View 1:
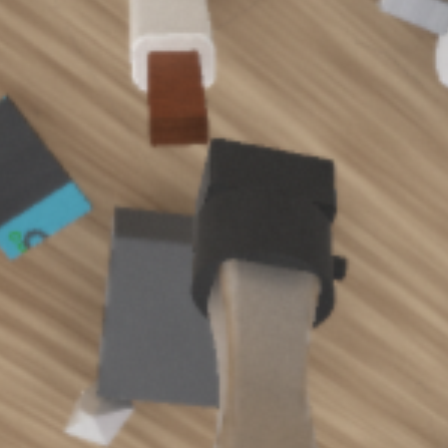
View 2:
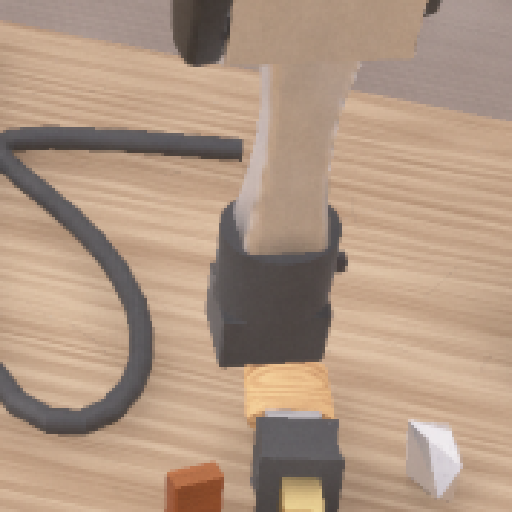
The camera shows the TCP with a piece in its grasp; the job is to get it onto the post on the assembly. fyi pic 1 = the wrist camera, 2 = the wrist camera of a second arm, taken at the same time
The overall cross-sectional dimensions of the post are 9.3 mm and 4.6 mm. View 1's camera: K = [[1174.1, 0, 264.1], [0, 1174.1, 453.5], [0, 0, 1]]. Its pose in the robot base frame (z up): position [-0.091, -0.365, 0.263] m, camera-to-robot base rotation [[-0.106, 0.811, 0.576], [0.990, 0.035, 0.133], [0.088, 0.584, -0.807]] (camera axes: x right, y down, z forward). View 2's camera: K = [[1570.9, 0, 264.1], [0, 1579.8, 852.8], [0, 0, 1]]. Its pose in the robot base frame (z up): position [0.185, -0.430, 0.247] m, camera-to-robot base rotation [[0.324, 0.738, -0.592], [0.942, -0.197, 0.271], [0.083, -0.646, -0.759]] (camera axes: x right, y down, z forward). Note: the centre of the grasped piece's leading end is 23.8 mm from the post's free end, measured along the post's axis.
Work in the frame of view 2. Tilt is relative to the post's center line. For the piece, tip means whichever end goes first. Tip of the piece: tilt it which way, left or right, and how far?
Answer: 2° to the right
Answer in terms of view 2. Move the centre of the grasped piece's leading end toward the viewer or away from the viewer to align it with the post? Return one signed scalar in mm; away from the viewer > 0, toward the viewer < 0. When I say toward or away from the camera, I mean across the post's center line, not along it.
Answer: -5.8
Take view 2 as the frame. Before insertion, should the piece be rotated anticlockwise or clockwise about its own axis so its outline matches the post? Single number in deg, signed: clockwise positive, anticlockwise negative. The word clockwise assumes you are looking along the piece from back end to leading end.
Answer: -13
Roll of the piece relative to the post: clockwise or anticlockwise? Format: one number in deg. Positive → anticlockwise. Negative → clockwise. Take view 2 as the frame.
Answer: -13
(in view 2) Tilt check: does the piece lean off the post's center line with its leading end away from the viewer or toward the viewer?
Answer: away
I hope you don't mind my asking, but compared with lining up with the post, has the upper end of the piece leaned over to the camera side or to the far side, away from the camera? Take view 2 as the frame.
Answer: Camera side
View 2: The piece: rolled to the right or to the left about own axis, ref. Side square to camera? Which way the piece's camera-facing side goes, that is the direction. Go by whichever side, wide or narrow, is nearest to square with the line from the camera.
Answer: right
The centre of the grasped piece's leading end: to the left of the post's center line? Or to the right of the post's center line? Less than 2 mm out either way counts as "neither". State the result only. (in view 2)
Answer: right
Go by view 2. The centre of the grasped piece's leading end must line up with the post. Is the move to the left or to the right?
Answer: left
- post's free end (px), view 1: (179, 131)
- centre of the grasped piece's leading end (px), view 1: (263, 184)
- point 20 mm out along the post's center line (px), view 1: (183, 182)
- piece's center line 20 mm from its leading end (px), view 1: (263, 281)
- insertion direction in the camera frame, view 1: [-0.09, -0.58, 0.81]
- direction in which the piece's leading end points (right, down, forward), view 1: [0.00, -0.78, 0.63]
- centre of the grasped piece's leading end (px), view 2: (264, 334)
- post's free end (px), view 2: (195, 474)
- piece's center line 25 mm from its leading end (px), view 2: (283, 213)
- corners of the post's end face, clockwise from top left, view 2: (165, 471), (214, 461), (225, 476), (176, 487)
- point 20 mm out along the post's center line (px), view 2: (201, 370)
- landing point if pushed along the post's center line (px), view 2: (252, 458)
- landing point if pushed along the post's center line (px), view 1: (250, 123)
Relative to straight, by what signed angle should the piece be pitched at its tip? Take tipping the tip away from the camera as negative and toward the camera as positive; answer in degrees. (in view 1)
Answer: -14°
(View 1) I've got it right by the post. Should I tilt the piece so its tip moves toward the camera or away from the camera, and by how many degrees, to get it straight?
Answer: Tip away from the camera, 14°
